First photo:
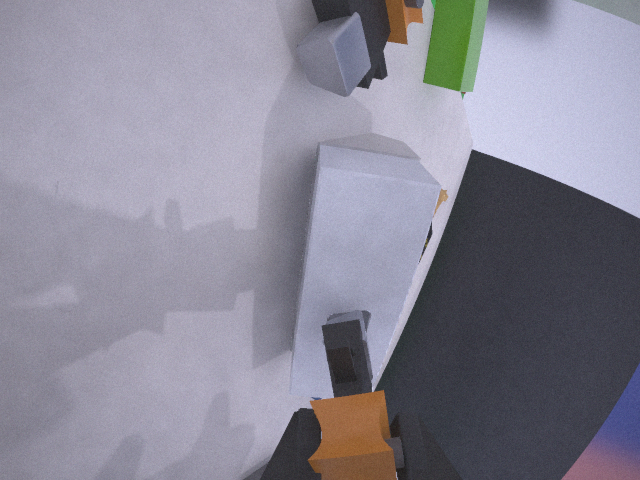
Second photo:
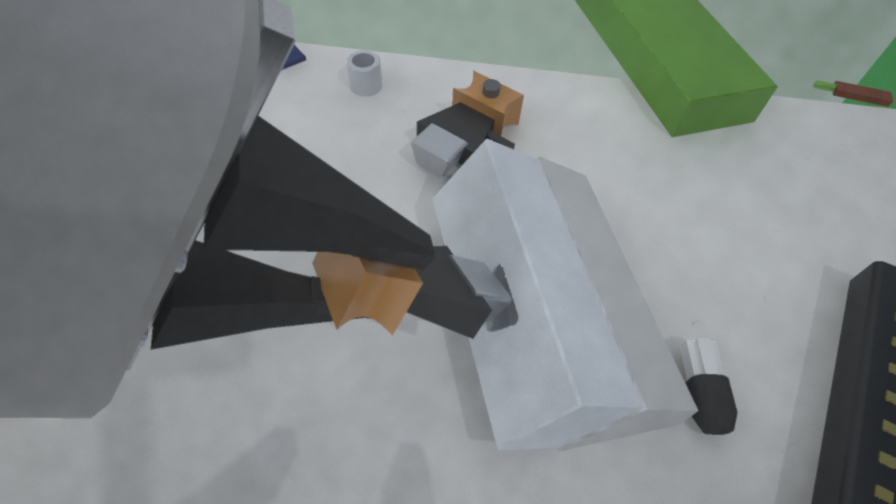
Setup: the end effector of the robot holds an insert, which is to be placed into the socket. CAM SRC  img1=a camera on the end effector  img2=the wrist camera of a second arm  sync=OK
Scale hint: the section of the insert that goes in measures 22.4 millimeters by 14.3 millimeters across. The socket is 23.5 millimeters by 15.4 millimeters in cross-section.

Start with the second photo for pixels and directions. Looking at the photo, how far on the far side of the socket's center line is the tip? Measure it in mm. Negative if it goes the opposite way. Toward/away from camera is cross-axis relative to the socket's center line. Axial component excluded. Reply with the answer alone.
1.4
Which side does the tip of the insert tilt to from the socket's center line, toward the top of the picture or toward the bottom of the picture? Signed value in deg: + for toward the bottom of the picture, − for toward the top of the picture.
0
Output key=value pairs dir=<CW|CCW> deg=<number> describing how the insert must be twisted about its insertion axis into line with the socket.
dir=CW deg=20
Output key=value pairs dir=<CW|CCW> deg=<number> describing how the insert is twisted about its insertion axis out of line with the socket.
dir=CCW deg=20
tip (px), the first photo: (346, 332)
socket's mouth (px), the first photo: (345, 332)
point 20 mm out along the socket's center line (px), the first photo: (348, 371)
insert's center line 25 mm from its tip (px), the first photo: (351, 384)
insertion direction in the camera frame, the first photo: [0.00, -0.48, 0.88]
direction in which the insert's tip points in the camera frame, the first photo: [0.00, -0.48, 0.88]
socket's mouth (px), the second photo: (495, 301)
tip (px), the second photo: (488, 295)
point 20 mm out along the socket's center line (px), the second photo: (450, 293)
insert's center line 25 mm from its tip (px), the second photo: (430, 284)
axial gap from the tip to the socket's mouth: 2.5 mm
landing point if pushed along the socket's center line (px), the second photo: (493, 296)
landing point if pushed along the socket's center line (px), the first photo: (346, 328)
